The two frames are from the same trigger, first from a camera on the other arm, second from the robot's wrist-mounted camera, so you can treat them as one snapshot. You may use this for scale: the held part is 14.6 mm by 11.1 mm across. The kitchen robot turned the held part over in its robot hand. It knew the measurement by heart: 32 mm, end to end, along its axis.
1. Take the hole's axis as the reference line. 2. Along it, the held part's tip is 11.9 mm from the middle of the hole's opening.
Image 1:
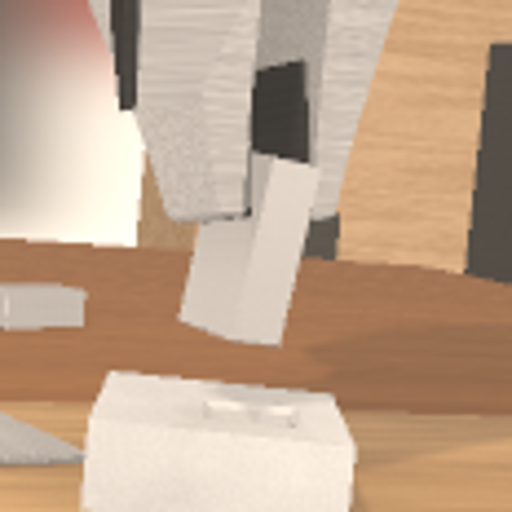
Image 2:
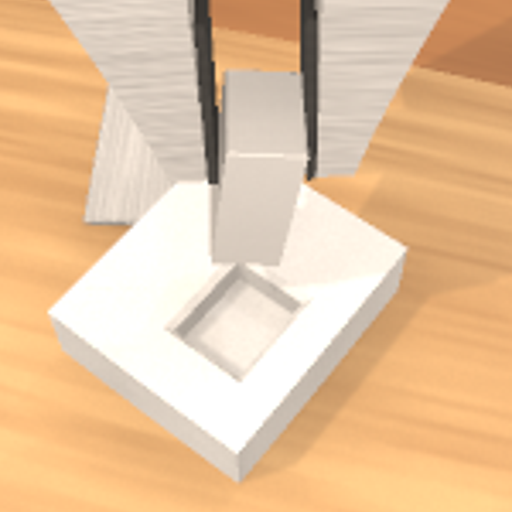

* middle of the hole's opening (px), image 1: (251, 413)
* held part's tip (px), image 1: (227, 333)
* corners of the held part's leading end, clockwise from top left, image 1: (178, 320), (225, 327), (278, 347), (230, 341)
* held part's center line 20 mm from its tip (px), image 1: (254, 222)
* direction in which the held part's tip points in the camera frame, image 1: [-0.21, 0.97, 0.10]
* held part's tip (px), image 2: (244, 226)
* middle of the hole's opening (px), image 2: (238, 313)
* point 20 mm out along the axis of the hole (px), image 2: (236, 249)
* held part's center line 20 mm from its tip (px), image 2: (256, 158)
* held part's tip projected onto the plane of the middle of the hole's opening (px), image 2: (245, 264)
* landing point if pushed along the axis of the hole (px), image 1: (221, 401)
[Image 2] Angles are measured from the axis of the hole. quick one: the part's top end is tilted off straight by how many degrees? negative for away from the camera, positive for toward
+5°
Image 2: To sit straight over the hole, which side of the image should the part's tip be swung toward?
Right
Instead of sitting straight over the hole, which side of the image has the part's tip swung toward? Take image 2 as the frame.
Left
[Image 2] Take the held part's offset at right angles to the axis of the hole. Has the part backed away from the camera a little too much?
Yes
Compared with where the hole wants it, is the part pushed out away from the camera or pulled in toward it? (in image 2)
Pushed out
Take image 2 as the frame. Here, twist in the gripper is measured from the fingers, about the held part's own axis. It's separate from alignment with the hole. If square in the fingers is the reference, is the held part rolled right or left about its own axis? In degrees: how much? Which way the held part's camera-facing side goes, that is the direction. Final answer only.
0°
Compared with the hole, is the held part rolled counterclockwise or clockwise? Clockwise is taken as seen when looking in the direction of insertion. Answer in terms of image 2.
counterclockwise
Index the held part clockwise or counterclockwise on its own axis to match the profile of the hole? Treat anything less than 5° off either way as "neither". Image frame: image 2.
clockwise
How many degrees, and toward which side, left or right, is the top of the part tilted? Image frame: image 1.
7 degrees, right
